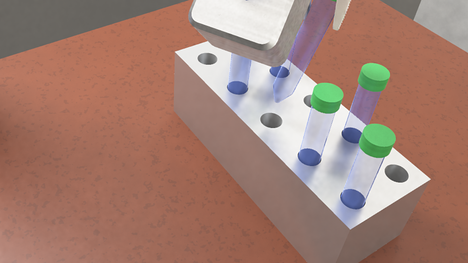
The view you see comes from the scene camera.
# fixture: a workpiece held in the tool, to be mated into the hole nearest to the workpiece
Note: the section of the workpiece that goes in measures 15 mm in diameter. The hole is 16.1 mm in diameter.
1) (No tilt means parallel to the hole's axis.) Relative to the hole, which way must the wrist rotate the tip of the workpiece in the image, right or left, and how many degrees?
Right, 11.3 degrees
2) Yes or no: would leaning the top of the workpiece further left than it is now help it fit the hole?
yes
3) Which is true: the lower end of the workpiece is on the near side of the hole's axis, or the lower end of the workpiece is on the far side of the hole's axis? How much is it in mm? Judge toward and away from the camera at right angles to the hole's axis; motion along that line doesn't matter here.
far side, 4 mm
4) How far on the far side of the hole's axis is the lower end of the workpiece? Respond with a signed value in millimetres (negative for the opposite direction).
4
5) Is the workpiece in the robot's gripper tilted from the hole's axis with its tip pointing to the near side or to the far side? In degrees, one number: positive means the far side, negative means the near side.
3.3
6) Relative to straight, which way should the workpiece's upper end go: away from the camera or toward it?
Its upper end should go away from the camera.
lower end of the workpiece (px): [276, 101]
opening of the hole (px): [271, 120]
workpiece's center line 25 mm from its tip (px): [289, 76]
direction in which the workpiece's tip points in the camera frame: [-0.28, 0.62, 0.73]
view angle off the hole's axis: 47.9 deg
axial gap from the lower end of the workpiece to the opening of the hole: 15 mm
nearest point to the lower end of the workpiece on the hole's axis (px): [274, 104]
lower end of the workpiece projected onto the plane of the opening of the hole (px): [273, 116]
